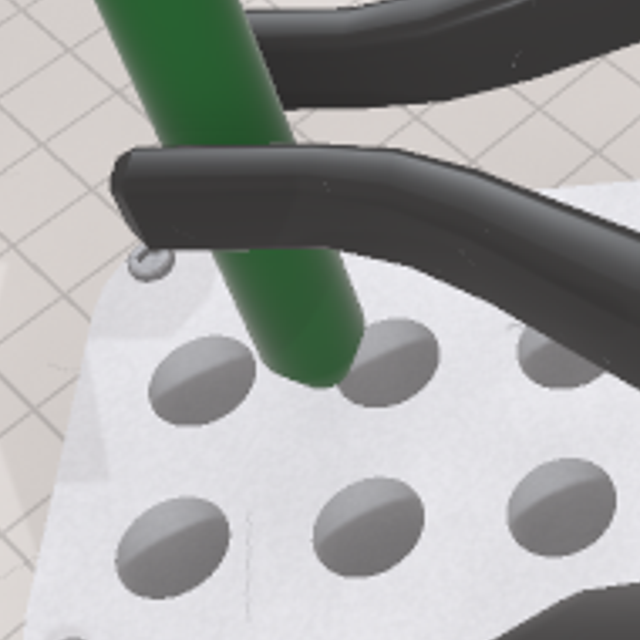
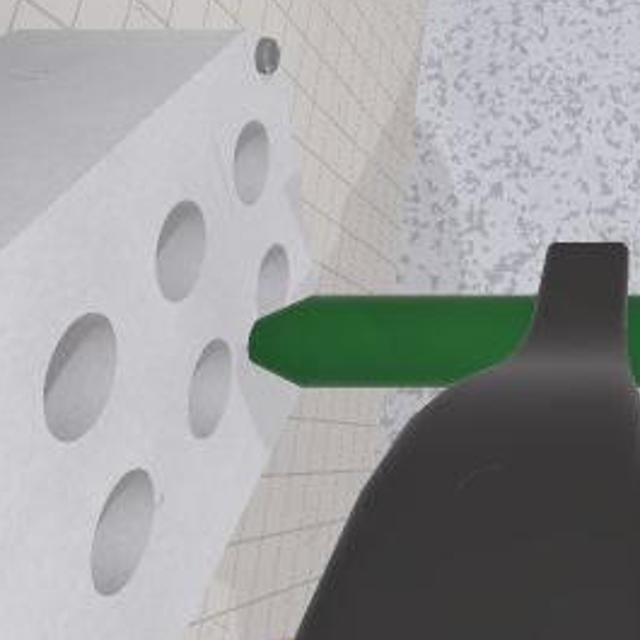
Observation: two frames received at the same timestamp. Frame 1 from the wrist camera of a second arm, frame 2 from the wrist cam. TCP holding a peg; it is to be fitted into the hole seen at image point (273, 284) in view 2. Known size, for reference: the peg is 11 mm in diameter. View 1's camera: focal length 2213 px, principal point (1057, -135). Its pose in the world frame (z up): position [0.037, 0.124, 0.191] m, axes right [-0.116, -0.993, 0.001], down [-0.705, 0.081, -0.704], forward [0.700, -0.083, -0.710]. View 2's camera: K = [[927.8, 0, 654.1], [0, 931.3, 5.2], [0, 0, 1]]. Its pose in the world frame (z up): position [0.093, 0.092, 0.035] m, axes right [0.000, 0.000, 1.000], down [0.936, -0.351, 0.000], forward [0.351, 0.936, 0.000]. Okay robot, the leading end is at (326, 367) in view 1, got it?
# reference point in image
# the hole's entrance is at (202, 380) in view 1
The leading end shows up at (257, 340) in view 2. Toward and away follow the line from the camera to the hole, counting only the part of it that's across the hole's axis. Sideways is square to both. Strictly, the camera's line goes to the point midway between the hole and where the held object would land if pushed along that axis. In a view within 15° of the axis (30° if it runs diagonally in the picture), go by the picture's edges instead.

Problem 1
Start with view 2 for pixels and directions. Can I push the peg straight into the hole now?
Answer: No. Shift the peg 7 mm up in the image and 13 mm away from the camera. Then push it straight in.
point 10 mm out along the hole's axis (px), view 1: (176, 329)
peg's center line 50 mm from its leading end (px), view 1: (197, 68)
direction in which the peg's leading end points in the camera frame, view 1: [0.00, 0.70, 0.71]
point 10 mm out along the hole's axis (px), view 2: (344, 284)
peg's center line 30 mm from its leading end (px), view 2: (495, 340)
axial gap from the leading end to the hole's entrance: 4 mm
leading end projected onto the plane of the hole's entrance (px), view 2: (227, 340)
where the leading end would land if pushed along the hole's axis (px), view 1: (334, 386)
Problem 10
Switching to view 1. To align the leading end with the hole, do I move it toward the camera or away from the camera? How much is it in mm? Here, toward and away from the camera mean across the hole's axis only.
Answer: away, 9 mm
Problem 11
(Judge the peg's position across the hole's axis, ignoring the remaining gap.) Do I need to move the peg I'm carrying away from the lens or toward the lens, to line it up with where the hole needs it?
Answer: I need to move it away from the lens.
